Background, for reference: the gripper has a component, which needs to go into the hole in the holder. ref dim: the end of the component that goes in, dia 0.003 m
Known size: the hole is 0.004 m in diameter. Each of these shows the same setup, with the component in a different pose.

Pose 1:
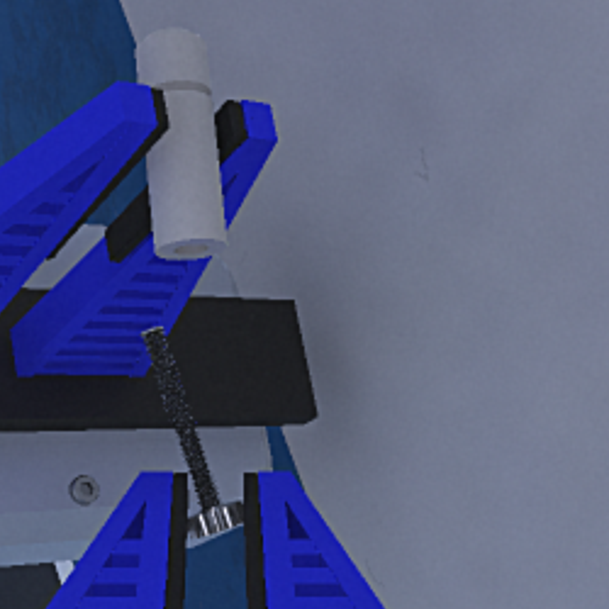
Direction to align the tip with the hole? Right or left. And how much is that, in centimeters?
0.54 cm right
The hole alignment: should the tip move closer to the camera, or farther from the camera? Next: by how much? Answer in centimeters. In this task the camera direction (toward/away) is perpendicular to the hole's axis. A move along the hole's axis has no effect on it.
0.81 cm closer
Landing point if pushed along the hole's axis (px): [146, 273]
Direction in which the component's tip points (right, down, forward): [-0.32, -0.95, -0.03]

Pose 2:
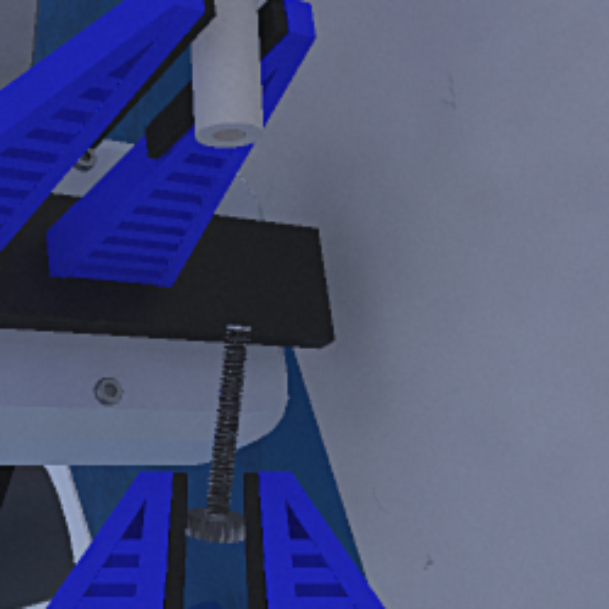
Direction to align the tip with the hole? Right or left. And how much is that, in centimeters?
0.00 cm
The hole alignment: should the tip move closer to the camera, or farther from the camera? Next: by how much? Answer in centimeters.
0.20 cm farther
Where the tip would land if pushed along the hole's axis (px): [229, 129]
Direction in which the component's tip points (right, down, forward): [0.11, -0.98, -0.18]

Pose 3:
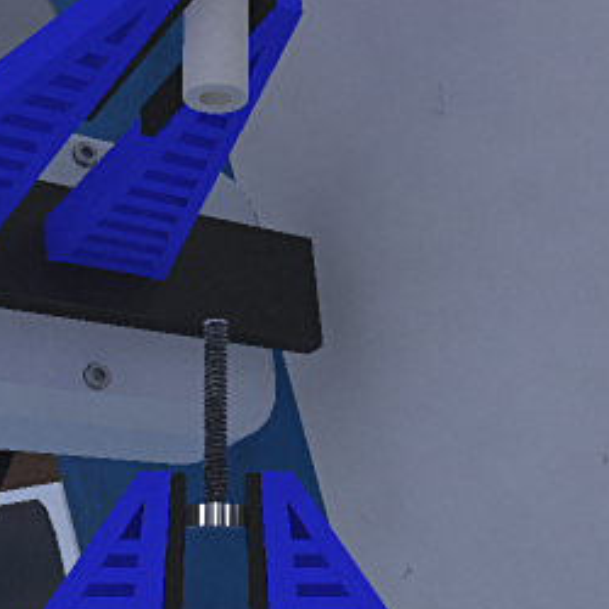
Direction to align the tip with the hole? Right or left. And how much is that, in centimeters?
0.00 cm
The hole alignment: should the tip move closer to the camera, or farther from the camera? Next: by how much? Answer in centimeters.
0.00 cm
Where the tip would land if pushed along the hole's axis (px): [215, 98]
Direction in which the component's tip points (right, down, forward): [0.00, -0.99, 0.14]

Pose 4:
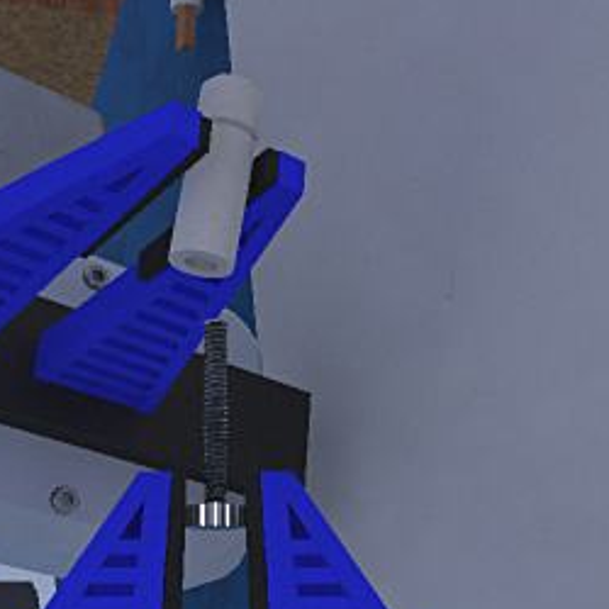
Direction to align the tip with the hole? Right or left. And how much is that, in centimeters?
0.30 cm left
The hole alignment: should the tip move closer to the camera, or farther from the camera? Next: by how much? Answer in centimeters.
0.06 cm farther
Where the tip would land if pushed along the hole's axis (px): [225, 266]
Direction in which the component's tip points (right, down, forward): [0.00, -0.99, 0.14]

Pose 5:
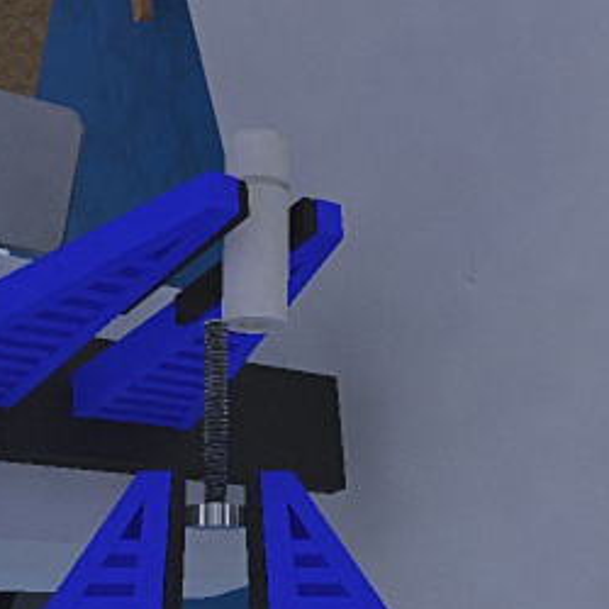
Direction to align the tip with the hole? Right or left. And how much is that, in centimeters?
0.47 cm right
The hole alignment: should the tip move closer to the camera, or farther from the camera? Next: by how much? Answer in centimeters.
0.33 cm farther
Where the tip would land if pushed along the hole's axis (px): [215, 317]
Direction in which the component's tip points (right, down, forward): [0.00, -0.99, 0.14]

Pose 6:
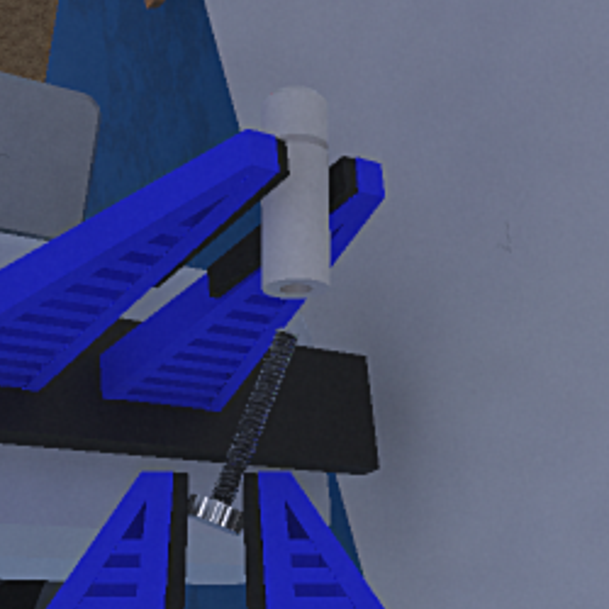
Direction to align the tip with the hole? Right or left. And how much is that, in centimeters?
0.10 cm right
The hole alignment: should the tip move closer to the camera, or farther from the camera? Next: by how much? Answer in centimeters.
0.14 cm closer
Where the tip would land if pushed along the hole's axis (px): [287, 292]
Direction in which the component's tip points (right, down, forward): [0.37, -0.92, 0.13]

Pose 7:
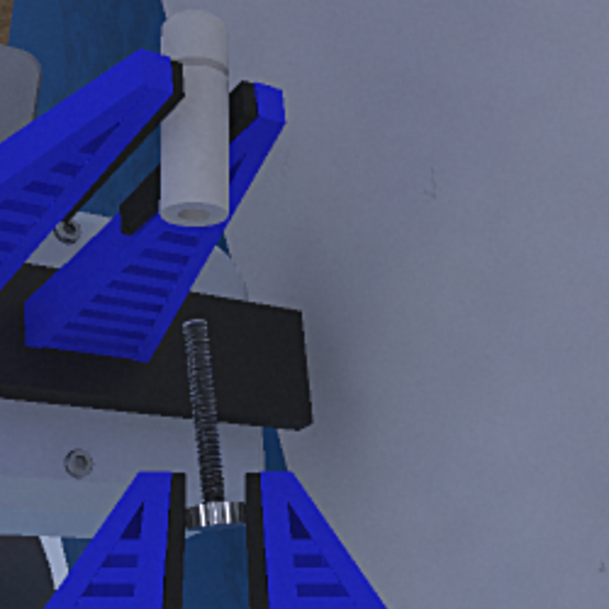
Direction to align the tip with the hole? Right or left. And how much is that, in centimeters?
0.01 cm left
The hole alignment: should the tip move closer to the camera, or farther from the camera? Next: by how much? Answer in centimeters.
0.42 cm closer
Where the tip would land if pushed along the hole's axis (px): [195, 227]
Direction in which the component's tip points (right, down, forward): [-0.11, -0.98, 0.14]
